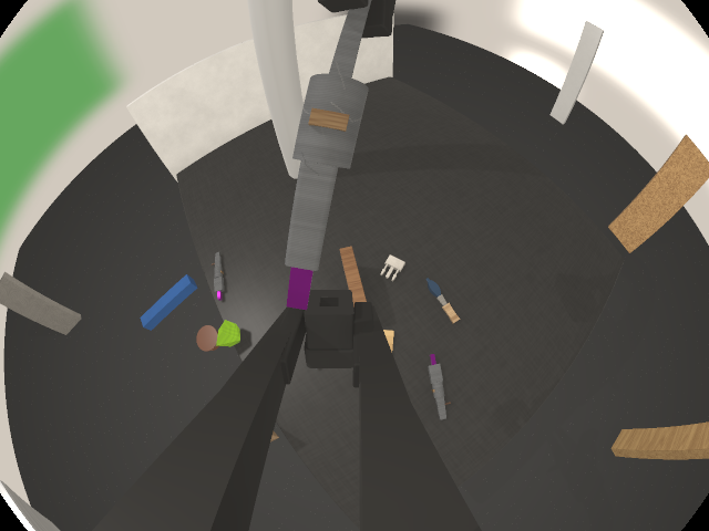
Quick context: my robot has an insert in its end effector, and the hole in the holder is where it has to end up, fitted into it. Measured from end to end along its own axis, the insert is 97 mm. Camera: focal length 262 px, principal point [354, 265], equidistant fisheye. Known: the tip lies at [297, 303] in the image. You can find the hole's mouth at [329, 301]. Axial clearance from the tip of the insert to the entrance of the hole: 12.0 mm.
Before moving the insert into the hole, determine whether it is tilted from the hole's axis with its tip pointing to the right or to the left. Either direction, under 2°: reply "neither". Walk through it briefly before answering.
Tip at [297, 303]
50 mm back along its center line: [327, 132]
If it were straight, that would be at [288, 129]
The difference has a component of 39.5 px to the right
At about 3.98 px/mm, that's 39.5 / 3.98 = 9.9 mm
Its rear end leans asin(9.9 / 50) = 11° that way, so its tip points to the left
Answer: left
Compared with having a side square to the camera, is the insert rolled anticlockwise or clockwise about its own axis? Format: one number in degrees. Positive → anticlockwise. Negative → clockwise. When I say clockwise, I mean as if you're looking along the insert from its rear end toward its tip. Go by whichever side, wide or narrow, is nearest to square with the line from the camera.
-3
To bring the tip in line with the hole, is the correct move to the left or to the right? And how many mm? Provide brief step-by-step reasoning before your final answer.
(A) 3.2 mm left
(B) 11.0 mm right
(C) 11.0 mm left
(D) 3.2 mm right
Tip at [297, 303], hole at [329, 301]
Gap along the axis ≈ 12.0 mm
Pushed straight in, it lands at [301, 333]
Its miss has a component of 30.3 px to the left
Scale that way ≈ 2.76 px/mm
Offset = 30.3 / 2.76 = 11.0 mm
Answer: B
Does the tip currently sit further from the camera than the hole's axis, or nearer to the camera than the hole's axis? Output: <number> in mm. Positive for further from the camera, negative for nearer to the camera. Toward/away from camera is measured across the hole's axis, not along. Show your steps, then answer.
Tip at [297, 303], hole at [329, 301]
Gap along the axis ≈ 12.0 mm
Pushed straight in, it lands at [301, 333]
Its miss has a component of 30.3 px nearer to the camera
Scale that way ≈ 1.57 px/mm
Offset = 30.3 / 1.57 = 19.3 mm
Answer: -19.3
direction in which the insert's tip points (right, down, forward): [-0.21, 0.90, 0.38]
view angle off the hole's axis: 58°
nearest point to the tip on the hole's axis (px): [328, 274]
